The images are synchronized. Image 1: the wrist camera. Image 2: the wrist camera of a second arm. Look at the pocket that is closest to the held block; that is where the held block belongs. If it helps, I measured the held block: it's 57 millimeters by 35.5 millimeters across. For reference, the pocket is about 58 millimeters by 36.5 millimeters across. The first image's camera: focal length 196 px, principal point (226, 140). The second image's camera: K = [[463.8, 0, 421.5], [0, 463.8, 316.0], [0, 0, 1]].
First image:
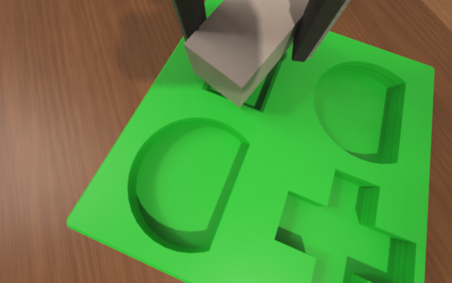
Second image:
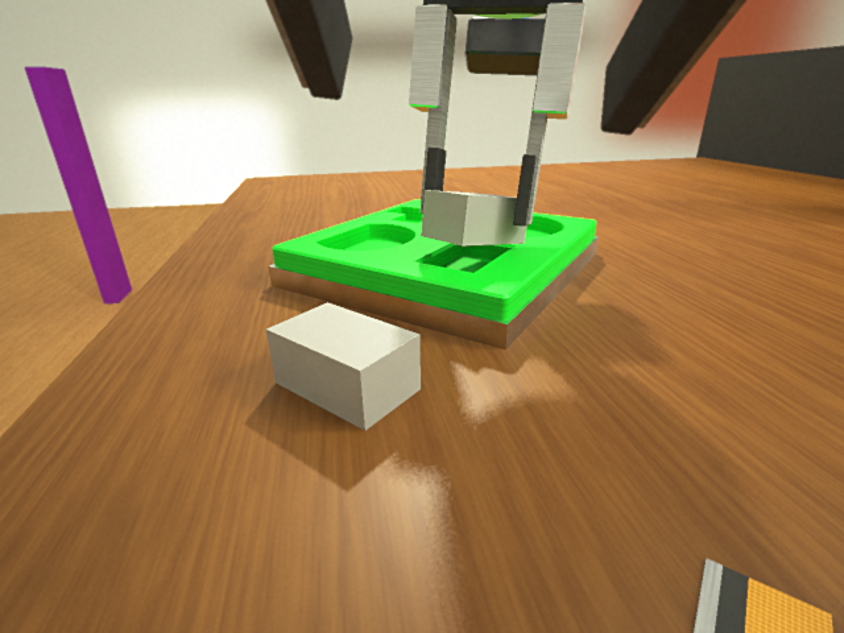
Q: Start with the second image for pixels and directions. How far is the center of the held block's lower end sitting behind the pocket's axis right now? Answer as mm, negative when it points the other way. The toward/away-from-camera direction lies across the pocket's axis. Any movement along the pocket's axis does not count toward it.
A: 1.4
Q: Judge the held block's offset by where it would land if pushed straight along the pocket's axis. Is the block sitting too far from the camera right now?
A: Yes
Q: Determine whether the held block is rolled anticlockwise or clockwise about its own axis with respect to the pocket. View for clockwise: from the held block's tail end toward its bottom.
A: clockwise
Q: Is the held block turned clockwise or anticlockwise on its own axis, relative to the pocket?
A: clockwise
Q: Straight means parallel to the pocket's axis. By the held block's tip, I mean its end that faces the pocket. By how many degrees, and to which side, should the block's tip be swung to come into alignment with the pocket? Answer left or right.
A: 5 degrees, right
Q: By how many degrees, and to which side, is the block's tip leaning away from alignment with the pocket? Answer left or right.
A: 5 degrees, left
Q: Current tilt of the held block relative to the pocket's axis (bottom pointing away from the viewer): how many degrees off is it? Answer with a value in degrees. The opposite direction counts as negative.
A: -9
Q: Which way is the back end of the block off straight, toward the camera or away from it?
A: Away from the camera, by 9°.
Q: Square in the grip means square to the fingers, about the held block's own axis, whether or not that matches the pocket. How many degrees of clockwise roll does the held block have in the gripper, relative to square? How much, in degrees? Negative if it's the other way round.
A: 31
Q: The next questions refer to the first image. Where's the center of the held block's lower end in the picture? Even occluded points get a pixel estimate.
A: (245, 56)
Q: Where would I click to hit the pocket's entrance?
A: (249, 62)
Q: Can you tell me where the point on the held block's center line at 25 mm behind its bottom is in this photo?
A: (249, 26)
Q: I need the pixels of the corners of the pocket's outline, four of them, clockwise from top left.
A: (238, 23), (287, 41), (260, 108), (205, 87)
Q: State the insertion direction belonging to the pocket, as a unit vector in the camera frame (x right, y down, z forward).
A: [-0.06, 0.32, 0.94]
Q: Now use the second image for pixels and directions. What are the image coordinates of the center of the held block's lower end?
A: (473, 240)
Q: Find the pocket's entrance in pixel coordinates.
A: (467, 252)
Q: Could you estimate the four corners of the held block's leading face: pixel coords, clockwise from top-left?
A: (420, 236), (482, 235), (524, 243), (462, 245)
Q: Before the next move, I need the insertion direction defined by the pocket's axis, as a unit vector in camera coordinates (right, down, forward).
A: [0.02, 0.90, 0.43]
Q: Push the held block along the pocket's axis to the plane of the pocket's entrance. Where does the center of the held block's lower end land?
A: (473, 252)
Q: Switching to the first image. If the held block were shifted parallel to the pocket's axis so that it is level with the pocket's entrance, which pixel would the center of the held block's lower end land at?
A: (243, 64)
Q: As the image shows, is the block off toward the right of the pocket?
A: No
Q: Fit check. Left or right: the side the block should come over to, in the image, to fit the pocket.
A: Right
